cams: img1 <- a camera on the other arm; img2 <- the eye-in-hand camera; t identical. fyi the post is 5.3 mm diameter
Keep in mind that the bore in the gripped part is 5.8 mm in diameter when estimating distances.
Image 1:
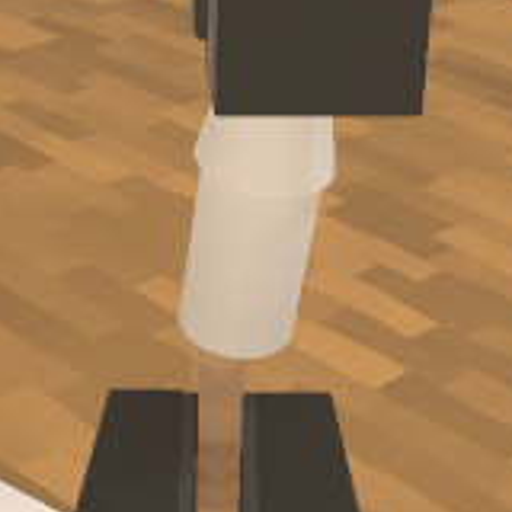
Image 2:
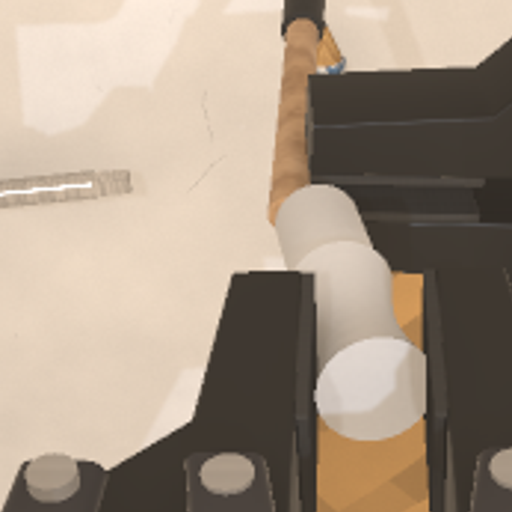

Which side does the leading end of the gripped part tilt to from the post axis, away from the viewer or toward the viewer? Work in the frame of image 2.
Away

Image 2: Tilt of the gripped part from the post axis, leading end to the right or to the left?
Left

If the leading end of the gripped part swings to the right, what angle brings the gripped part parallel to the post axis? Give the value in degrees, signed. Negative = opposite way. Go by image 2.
10

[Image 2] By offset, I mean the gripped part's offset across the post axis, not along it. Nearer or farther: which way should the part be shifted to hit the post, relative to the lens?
Farther

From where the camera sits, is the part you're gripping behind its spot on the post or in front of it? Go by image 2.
In front
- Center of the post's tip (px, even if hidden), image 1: [221, 333]
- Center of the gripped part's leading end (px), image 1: [234, 325]
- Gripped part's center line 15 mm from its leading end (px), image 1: [259, 190]
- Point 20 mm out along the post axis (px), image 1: [224, 139]
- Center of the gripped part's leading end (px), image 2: [316, 221]
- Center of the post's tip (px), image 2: [287, 216]
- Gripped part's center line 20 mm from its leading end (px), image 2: [342, 296]
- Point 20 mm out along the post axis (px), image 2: [281, 307]
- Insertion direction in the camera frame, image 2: [0.01, -0.52, 0.85]
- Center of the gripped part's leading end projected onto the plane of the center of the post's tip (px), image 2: [317, 210]
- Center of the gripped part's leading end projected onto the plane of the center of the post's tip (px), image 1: [234, 351]

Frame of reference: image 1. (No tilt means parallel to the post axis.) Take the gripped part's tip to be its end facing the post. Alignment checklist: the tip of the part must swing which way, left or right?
right

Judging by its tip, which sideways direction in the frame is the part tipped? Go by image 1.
Left
